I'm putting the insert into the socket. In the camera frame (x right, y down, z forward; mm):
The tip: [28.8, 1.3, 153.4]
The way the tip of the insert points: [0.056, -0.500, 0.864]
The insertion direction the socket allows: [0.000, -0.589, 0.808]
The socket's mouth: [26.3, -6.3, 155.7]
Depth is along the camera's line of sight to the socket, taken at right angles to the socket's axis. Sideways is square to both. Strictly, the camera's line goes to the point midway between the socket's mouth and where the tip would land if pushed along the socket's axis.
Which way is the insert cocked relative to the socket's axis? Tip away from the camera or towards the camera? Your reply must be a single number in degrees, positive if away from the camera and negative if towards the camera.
+6.7

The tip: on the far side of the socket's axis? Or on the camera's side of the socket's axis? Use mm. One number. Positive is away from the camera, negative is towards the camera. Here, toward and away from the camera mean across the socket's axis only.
+5.3

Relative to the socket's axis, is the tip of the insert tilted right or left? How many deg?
Right, 1.3°

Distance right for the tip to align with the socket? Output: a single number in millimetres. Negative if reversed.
-0.9
